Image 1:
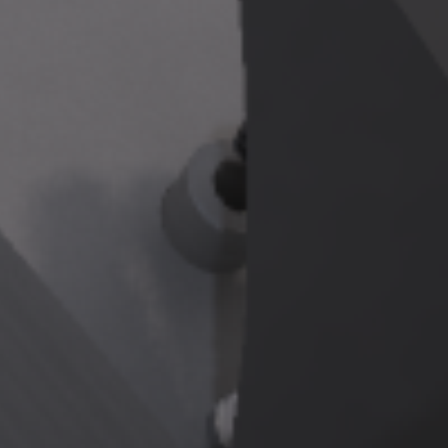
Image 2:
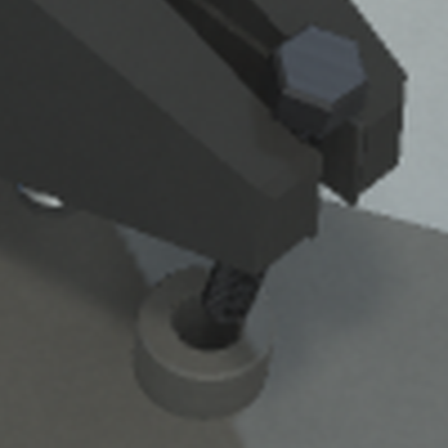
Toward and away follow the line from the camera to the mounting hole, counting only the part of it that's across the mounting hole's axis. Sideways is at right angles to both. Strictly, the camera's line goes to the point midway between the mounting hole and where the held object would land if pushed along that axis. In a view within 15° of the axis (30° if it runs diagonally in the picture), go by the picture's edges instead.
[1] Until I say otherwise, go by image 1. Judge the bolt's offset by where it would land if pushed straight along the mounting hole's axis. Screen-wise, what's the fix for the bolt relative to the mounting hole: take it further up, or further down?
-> Take it further down on the screen.
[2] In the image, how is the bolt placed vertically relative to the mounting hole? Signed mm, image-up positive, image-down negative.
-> +1.2 mm
